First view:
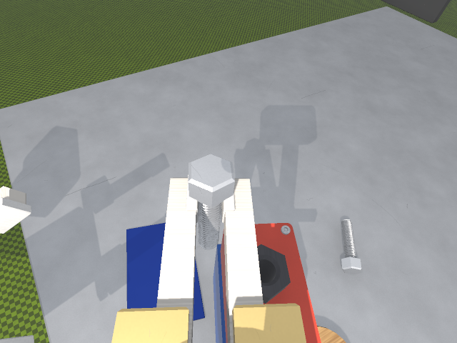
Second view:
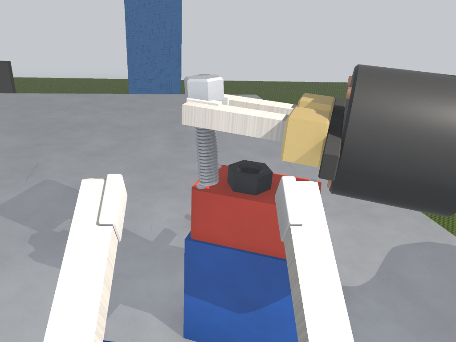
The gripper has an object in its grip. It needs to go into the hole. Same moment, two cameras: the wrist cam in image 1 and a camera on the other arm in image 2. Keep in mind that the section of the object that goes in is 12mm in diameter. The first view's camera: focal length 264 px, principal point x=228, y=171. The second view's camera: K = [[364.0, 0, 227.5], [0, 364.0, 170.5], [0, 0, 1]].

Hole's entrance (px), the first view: x=265, y=269
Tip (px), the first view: x=208, y=240
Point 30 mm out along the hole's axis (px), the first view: x=277, y=249
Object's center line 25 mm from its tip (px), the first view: x=209, y=216
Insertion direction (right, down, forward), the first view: [-0.08, 0.61, 0.79]
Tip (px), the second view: x=208, y=181
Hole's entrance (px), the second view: x=250, y=168
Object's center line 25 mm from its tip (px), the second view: x=206, y=140
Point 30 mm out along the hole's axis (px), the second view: x=254, y=123
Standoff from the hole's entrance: 1 mm
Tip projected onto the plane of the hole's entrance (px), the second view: x=208, y=182
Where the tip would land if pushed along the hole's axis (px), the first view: x=208, y=241
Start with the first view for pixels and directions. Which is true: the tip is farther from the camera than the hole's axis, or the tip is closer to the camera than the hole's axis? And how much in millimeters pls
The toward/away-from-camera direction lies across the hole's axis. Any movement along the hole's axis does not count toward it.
6 mm farther
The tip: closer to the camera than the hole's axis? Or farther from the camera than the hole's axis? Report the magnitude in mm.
6 mm farther
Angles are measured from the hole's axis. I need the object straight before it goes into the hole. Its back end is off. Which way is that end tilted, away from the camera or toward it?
Away from the camera.
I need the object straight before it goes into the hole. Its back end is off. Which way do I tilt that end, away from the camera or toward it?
Toward the camera.
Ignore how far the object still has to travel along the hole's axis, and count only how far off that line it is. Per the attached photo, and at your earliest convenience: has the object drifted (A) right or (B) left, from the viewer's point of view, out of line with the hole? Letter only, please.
B
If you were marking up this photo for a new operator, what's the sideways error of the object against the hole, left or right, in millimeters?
Left, 35 mm
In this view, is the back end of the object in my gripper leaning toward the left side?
Yes
